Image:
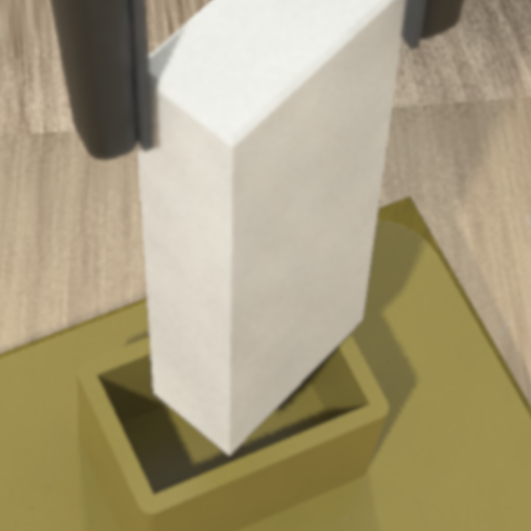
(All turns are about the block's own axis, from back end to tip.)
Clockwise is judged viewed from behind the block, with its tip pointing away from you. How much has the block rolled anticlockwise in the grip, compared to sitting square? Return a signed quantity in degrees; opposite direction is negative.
22.6

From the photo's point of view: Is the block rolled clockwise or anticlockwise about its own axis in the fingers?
Anticlockwise

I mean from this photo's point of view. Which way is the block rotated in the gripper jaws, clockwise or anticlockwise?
Anticlockwise

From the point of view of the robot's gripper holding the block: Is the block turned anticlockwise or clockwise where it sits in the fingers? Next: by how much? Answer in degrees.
22.6 degrees anticlockwise
